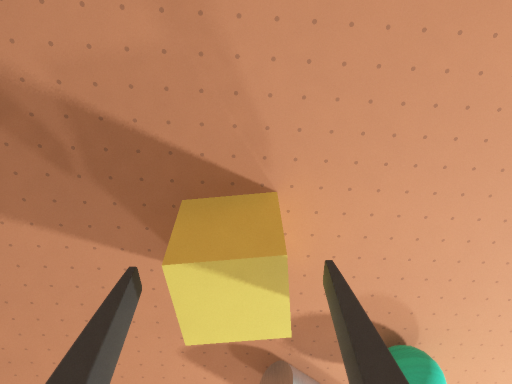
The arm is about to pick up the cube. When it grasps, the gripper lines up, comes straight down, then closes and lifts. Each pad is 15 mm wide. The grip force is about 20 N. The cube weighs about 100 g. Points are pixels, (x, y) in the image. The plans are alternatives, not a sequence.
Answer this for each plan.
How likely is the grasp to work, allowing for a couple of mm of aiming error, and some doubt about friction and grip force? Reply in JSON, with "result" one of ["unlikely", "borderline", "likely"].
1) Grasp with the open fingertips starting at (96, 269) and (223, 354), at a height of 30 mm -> {"result": "unlikely"}
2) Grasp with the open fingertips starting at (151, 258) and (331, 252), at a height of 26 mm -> {"result": "likely"}
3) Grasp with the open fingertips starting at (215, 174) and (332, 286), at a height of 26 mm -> {"result": "unlikely"}
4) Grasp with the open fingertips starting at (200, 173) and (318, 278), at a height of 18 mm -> {"result": "unlikely"}
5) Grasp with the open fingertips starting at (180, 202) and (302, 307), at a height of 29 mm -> {"result": "likely"}
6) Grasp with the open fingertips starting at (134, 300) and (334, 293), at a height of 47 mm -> {"result": "borderline"}
